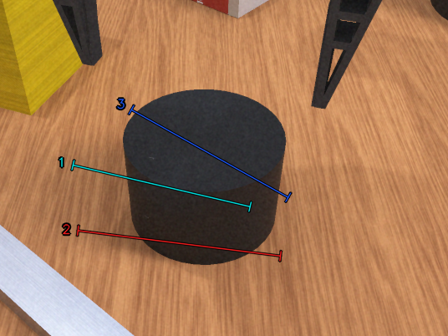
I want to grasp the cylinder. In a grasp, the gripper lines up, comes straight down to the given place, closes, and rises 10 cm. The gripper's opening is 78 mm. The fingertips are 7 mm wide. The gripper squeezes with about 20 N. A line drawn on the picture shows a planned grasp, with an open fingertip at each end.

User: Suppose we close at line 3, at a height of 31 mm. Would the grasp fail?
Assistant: No.
